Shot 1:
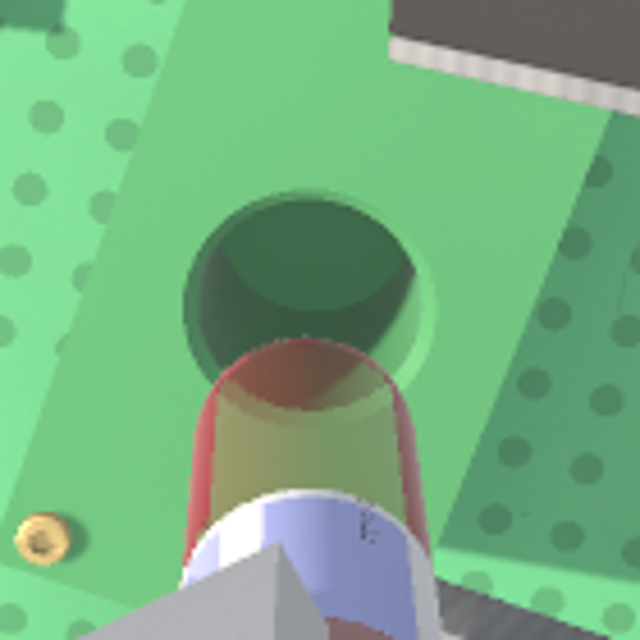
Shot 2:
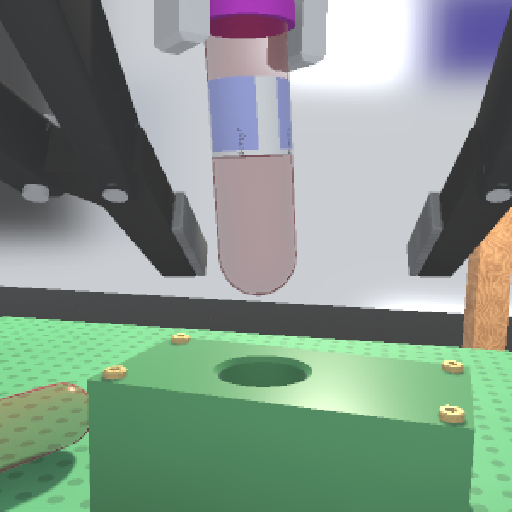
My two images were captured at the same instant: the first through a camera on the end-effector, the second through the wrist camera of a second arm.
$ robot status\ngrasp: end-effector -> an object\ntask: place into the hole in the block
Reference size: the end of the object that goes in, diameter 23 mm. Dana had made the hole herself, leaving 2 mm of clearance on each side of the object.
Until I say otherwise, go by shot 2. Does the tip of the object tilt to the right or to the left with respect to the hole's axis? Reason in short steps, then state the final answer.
Tip at (259, 294)
50 mm back along its center line: (250, 121)
If it were straight, that would be at (262, 122)
The difference has a component of 12.1 px to the left
At about 3.53 px/mm, that's 12.1 / 3.53 = 3.4 mm
Its rear end leans asin(3.4 / 50) = 4° that way, so its tip points to the right
=> right
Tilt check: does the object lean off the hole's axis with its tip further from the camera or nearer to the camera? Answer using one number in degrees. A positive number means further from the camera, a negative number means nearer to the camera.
+2
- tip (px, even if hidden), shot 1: (304, 399)
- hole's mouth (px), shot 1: (309, 311)
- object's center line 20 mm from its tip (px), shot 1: (306, 490)
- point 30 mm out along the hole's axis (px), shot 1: (302, 410)
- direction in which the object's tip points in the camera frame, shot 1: [-0.04, -0.29, 0.96]
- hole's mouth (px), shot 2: (263, 369)
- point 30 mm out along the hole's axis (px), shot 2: (265, 272)
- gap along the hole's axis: 23.6 mm
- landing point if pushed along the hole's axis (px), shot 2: (258, 369)
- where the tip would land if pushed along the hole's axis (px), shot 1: (309, 322)
